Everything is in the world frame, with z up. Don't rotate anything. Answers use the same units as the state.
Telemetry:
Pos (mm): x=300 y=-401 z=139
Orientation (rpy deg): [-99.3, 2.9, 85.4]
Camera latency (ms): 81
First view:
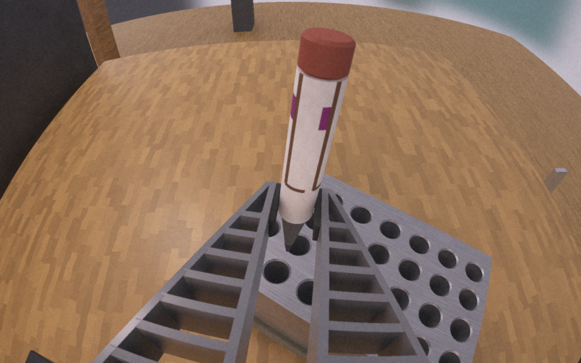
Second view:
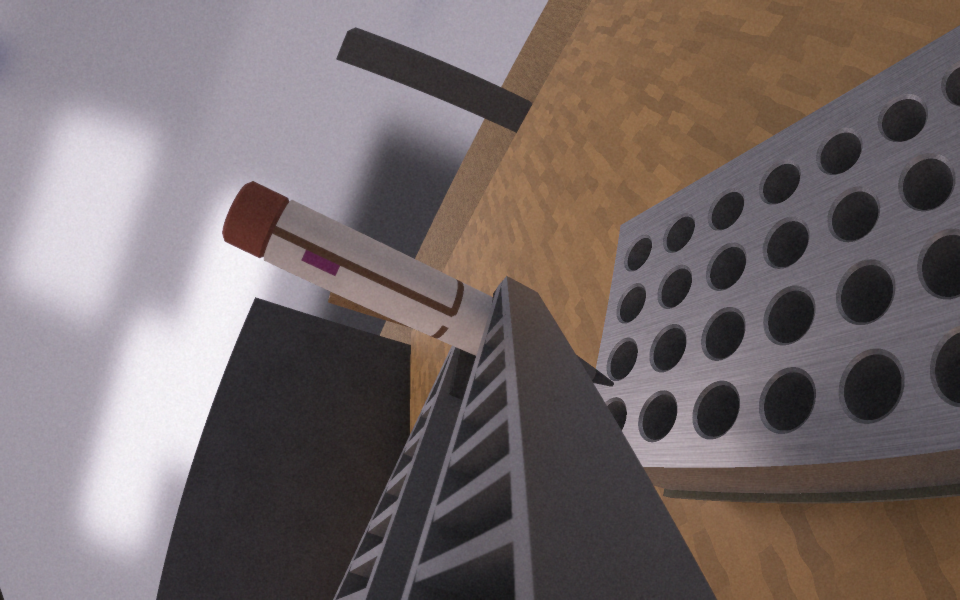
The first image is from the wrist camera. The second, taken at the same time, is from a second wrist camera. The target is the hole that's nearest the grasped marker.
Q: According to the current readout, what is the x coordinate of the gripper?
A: 300

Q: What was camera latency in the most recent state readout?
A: 81 ms
